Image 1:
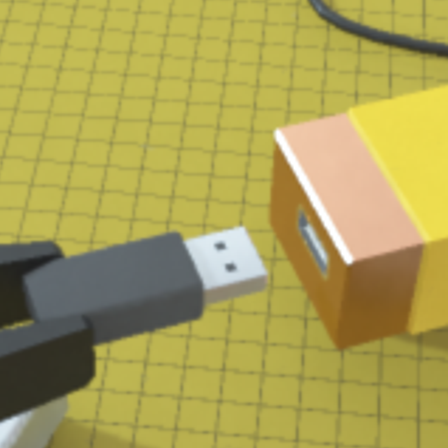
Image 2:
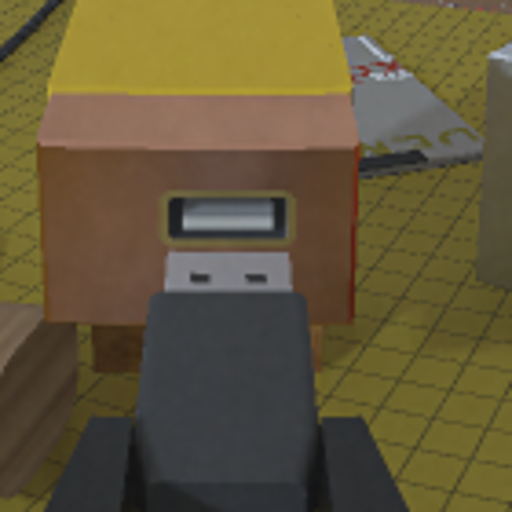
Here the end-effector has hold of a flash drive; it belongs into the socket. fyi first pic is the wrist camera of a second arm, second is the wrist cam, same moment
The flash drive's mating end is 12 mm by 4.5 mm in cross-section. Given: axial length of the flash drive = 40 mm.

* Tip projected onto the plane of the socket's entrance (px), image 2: (228, 221)
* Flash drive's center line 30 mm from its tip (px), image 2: (226, 442)
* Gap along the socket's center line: 11.0 mm
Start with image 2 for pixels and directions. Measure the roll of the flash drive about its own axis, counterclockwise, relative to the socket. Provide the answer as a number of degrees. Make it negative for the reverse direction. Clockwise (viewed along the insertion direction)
0
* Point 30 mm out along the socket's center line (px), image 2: (228, 369)
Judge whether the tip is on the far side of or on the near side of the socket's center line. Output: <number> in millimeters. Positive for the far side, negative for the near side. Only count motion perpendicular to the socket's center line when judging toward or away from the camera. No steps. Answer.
+0.3
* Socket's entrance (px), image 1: (312, 242)
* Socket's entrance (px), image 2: (227, 218)
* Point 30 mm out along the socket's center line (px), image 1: (153, 282)
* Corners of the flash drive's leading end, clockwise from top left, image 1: (244, 225), (268, 273), (266, 290), (242, 243)
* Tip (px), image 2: (228, 269)
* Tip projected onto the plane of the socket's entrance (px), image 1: (312, 243)
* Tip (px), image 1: (255, 258)
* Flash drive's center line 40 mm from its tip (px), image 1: (35, 312)
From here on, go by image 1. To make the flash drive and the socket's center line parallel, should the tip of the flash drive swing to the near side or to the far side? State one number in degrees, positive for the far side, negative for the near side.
0
